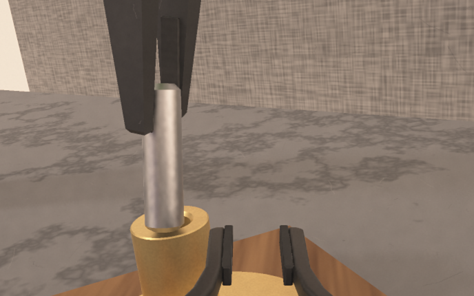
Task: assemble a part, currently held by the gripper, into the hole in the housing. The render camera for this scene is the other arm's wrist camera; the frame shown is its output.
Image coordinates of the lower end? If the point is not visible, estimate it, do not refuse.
(164, 229)
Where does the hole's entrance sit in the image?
(169, 220)
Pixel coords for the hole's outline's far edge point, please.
(168, 213)
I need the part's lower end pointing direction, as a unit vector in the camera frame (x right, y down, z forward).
[0.01, 0.99, 0.13]
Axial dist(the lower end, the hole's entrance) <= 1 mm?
Yes
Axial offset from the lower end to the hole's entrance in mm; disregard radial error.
1.0 mm
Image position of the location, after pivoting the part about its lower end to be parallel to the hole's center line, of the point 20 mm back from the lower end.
(154, 166)
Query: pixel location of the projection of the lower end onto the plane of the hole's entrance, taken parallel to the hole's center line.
(165, 232)
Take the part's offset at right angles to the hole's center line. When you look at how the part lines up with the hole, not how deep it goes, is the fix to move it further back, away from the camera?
Yes
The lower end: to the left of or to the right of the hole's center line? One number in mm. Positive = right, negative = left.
-1.8
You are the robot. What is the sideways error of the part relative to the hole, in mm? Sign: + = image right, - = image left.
-1.8 mm
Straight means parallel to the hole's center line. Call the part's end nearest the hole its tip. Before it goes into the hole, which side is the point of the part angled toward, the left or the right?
It's angled toward the left.
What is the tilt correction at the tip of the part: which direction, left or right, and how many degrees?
Right, 7°
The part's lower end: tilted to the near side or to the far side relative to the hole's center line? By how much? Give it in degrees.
10° to the near side
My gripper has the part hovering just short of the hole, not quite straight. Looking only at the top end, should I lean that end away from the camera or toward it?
Toward the camera.
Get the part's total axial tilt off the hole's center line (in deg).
12
